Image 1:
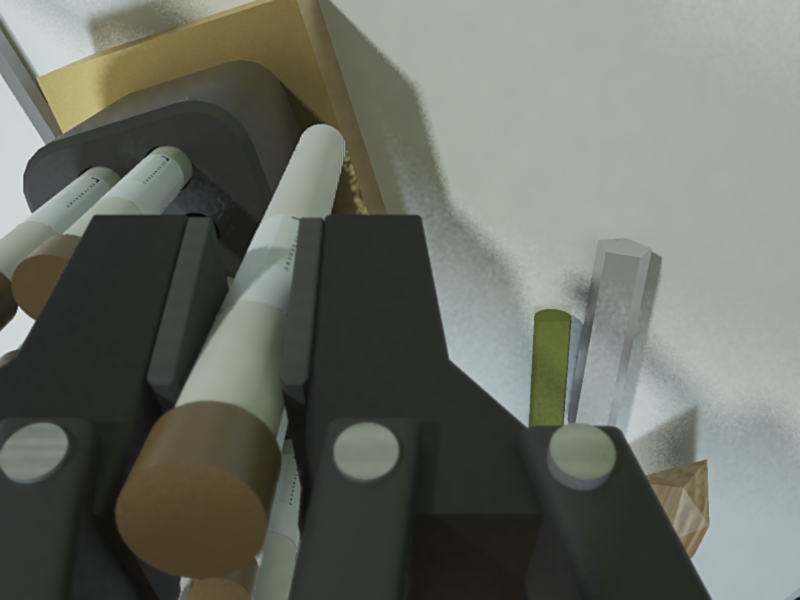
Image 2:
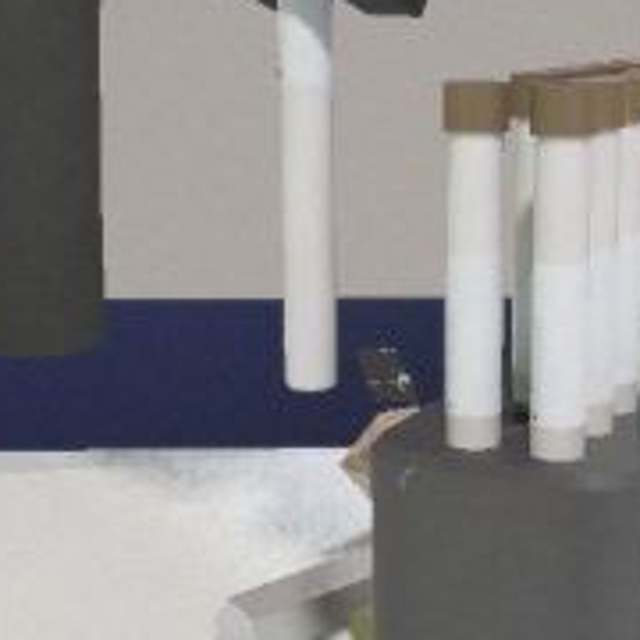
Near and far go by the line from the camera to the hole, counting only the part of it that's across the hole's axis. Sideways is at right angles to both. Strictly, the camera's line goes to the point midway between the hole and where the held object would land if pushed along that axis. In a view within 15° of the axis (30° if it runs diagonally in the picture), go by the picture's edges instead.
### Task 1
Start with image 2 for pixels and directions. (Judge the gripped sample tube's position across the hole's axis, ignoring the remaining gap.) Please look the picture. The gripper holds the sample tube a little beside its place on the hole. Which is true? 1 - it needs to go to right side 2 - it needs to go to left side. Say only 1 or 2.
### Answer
1

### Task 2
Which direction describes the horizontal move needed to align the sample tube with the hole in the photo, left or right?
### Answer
Right

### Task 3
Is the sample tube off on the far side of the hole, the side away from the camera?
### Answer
Yes
